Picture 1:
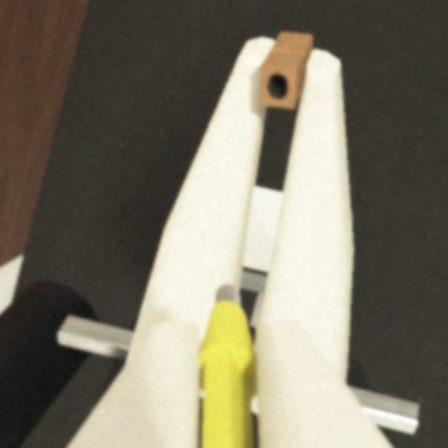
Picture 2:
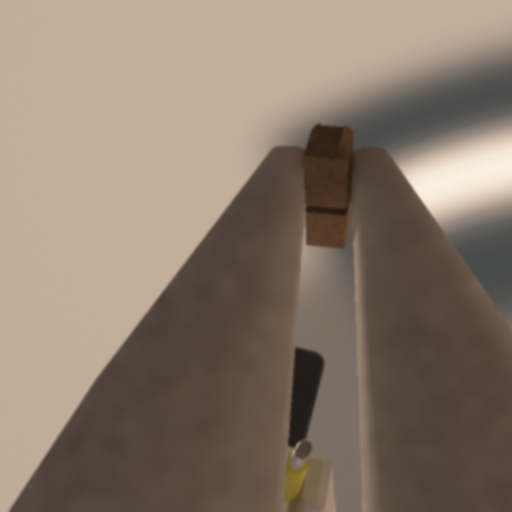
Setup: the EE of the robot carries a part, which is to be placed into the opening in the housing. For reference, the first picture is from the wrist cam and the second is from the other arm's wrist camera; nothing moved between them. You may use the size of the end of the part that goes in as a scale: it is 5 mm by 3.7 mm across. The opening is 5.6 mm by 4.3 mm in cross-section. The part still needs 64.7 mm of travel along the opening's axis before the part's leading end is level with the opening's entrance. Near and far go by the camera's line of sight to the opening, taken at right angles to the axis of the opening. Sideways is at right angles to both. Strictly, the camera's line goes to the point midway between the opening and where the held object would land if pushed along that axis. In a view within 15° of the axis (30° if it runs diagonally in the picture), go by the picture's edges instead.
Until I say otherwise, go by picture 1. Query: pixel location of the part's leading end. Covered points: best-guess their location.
[227, 295]
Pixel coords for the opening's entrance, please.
[277, 86]
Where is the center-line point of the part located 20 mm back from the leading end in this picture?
[228, 362]
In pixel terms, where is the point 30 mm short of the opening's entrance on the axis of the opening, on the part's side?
[247, 144]
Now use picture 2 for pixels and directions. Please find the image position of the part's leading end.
[303, 449]
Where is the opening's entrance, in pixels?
[329, 230]
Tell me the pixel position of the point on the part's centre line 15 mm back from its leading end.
[292, 470]
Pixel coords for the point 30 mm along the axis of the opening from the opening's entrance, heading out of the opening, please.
[328, 325]
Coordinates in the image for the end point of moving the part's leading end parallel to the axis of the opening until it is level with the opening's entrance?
[297, 267]
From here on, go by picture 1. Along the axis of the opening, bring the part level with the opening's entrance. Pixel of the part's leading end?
[295, 133]
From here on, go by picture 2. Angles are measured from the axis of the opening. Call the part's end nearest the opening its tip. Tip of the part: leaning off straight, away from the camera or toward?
Toward
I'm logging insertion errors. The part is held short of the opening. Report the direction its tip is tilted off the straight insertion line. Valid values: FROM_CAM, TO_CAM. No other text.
TO_CAM
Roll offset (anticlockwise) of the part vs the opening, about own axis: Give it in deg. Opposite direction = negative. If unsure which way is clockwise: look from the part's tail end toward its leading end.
23
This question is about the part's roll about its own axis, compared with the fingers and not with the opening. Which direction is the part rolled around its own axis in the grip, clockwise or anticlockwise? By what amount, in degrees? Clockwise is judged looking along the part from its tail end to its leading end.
22° anticlockwise
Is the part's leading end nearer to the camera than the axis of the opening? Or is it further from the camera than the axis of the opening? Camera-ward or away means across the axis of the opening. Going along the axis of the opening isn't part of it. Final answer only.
Nearer
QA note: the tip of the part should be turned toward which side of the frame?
Left
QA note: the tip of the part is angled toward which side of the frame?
Right
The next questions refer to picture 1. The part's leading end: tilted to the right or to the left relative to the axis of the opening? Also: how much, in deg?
11° left
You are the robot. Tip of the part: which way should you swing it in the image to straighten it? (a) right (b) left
a
